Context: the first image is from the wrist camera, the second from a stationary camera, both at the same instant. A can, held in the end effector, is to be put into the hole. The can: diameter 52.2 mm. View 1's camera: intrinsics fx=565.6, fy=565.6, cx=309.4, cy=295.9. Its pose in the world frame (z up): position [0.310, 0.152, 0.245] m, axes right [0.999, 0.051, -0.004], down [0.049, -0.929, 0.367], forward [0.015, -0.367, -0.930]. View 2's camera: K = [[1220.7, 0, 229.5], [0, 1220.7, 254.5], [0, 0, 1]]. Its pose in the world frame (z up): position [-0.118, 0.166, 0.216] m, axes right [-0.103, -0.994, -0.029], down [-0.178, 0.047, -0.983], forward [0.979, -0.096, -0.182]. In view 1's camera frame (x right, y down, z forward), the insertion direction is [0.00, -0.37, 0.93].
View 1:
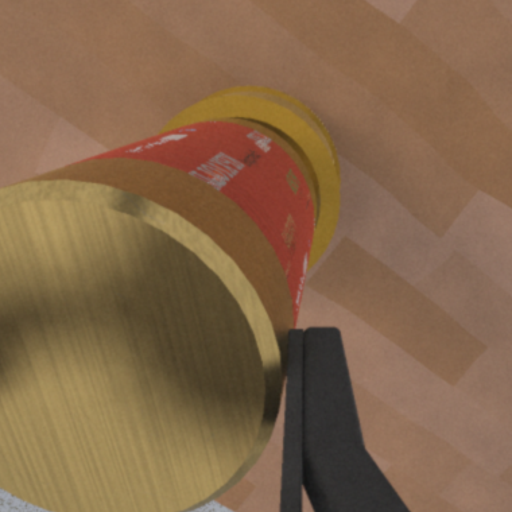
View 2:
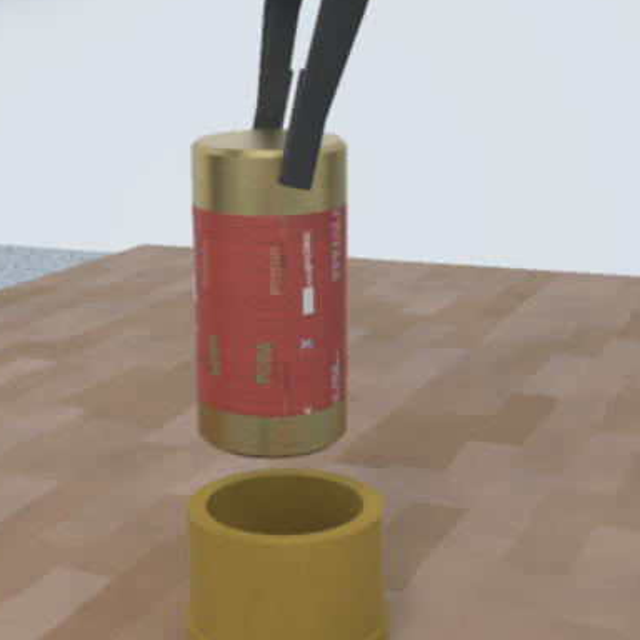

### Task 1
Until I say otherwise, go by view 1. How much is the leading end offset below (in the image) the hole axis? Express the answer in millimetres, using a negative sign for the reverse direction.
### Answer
-3.8

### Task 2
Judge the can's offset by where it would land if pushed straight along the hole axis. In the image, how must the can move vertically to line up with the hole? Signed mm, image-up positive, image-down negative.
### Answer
-3.8 mm

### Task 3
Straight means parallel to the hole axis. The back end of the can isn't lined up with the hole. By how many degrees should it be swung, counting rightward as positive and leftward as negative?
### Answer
+3°

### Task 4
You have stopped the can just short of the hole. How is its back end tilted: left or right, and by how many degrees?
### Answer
Left, 3°
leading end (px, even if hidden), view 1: (230, 207)
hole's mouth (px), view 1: (240, 201)
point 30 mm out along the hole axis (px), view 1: (228, 222)
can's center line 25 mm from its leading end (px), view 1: (212, 228)
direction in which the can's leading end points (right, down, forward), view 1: [0.06, -0.37, 0.93]
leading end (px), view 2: (272, 431)
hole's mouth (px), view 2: (284, 503)
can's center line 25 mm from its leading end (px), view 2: (271, 363)
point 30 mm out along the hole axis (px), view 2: (282, 422)
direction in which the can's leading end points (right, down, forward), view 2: [0.02, 0.97, 0.23]
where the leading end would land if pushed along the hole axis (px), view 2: (273, 503)
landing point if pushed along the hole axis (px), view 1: (241, 190)
